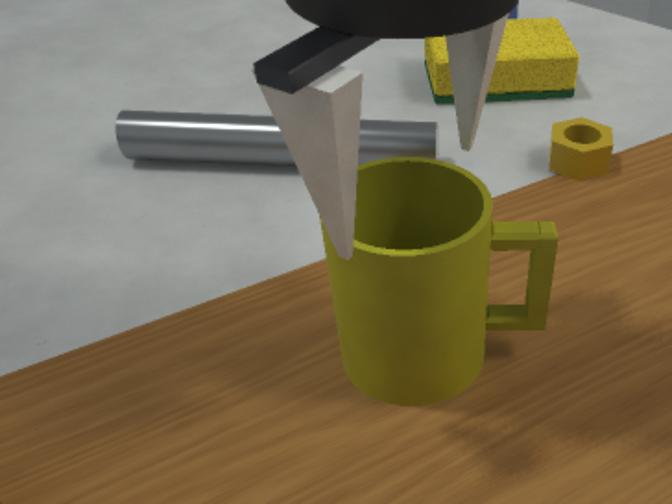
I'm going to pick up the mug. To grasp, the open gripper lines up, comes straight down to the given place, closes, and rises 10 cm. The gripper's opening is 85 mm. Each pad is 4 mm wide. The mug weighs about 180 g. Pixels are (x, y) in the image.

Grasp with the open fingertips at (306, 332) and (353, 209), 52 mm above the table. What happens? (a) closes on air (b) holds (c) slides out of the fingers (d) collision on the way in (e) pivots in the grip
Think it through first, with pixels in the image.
Way in: clear.
The fingers overlap it by 33 mm from their tips.
They meet a corner or a slope.
That's too steep for friction to hold.
Answer: c
